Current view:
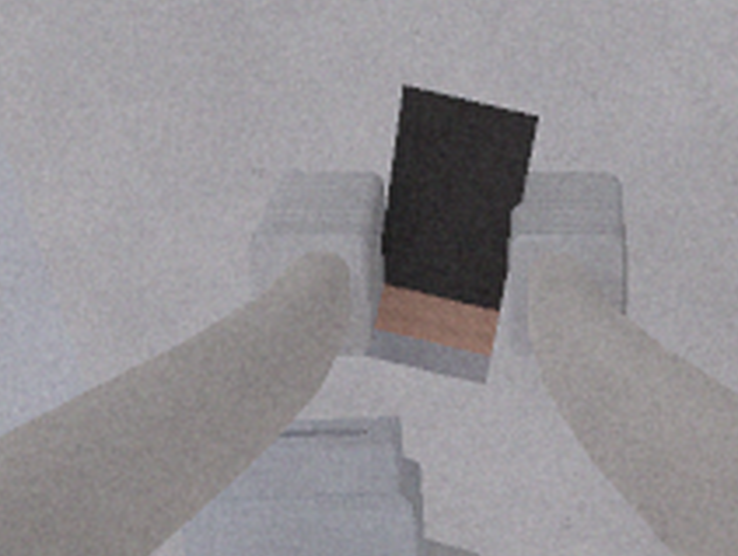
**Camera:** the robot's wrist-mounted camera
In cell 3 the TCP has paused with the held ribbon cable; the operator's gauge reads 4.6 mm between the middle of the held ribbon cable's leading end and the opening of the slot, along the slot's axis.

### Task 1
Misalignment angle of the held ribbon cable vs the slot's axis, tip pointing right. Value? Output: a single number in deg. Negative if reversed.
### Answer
-9

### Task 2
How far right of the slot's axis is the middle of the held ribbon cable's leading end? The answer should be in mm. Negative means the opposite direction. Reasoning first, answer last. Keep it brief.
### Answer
Tip at [425, 367], slot at [299, 433]
Gap along the axis ≈ 4.6 mm
Pushed straight in, it lands at [428, 410]
Its miss has a component of 130.6 px right
Scale that way ≈ 10.08 px/mm
Offset = 130.6 / 10.08 = 13.0 mm
So: 13.0

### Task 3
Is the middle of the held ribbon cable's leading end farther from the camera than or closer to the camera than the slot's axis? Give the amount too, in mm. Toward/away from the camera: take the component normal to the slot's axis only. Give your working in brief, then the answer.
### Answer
Tip at [425, 367], slot at [299, 433]
Gap along the axis ≈ 4.6 mm
Pushed straight in, it lands at [428, 410]
Its miss has a component of 11.8 px farther from the camera
Scale that way ≈ 3.71 px/mm
Offset = 11.8 / 3.71 = 3.2 mm
So: farther, 3.2 mm

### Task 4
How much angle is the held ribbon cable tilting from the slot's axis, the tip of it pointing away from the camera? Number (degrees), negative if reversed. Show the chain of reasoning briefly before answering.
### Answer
If it were straight, the held ribbon cable would be seen about 70° from end-on
It's seen about 45° from end-on
Its tail end leans 70 - 45 = 25° closer to the camera, so its tip points farther from the camera
So: 25

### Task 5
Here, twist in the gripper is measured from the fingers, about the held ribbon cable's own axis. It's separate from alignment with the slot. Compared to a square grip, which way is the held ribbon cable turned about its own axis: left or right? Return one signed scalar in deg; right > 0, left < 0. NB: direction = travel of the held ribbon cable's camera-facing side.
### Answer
-10
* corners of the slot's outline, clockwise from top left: [234, 433], [365, 428], [364, 433], [232, 438]
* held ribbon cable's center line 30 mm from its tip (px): [465, 134]
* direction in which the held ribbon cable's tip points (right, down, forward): [-0.17, 0.76, 0.63]
